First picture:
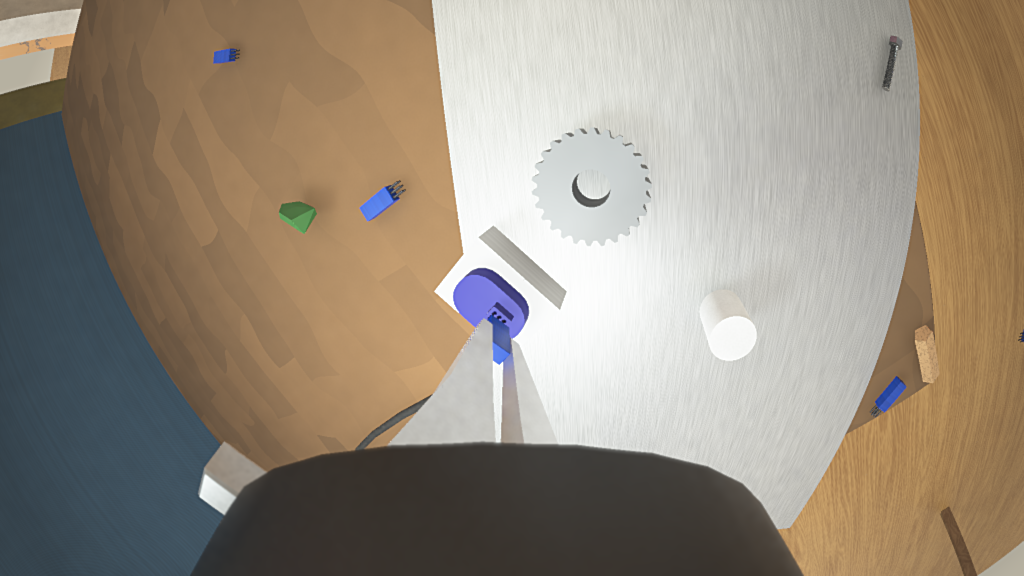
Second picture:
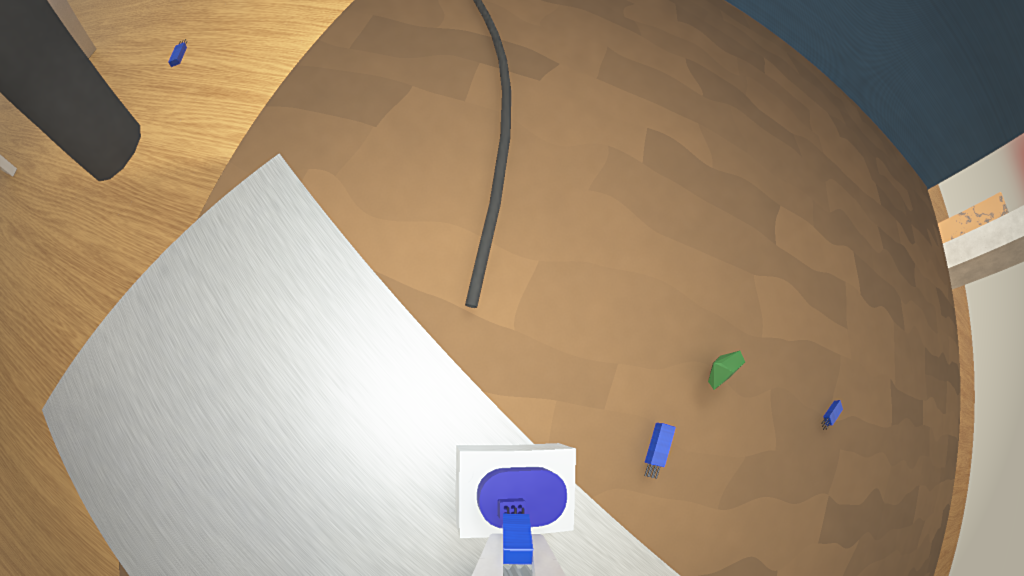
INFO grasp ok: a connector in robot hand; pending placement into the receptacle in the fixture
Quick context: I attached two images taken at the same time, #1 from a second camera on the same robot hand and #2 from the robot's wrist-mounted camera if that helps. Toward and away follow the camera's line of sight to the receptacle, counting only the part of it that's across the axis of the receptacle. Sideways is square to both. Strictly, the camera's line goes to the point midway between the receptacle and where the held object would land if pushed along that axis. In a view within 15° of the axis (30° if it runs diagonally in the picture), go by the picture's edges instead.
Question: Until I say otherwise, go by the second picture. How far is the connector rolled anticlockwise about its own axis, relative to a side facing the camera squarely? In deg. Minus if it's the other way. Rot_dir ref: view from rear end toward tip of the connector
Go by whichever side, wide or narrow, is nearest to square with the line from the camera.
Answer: -5

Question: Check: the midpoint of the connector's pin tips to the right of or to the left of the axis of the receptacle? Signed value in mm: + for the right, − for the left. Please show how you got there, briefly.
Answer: Tip at (515,511), receptacle at (512,510)
Gap along the axis ≈ 1.1 mm
Pushed straight in, it lands at (514,510)
Its miss has a component of 1.6 px to the right
Scale that way ≈ 2.78 px/mm
Offset = 1.6 / 2.78 = 0.6 mm
Answer: +0.6

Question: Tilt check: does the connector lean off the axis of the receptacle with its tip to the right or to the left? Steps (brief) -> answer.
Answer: Tip at (515,511)
20 mm back along its center line: (517,543)
If it were straight, that would be at (530,529)
The difference has a component of 12.2 px to the left
At about 3.23 px/mm, that's 12.2 / 3.23 = 3.8 mm
Its rear end leans asin(3.8 / 20) = 11° that way, so its tip points to the right
Answer: Right

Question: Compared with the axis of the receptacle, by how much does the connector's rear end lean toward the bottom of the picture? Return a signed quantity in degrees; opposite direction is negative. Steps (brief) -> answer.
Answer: Tip at (515,511)
20 mm back along its center line: (517,543)
If it were straight, that would be at (530,529)
The difference has a component of 14.5 px toward the bottom of the picture
At about 2.9 px/mm, that's 14.5 / 2.9 = 5.0 mm
Its rear end leans asin(5.0 / 20) = 14° that way, so its tip points toward the top of the picture
Answer: +14
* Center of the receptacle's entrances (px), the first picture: (497,319)
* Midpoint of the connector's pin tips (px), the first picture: (495,319)
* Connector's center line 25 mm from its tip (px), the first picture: (495,349)
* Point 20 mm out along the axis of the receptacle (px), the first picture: (480,344)
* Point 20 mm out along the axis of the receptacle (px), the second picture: (527,528)
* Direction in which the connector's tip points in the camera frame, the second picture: [-0.01, 0.02, 1.00]
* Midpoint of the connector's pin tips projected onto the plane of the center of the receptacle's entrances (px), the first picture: (496,318)

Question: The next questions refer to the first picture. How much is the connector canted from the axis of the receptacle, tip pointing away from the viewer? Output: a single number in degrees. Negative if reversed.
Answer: +13

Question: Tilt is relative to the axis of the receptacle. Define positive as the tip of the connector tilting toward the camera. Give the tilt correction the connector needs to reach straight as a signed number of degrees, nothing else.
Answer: 13
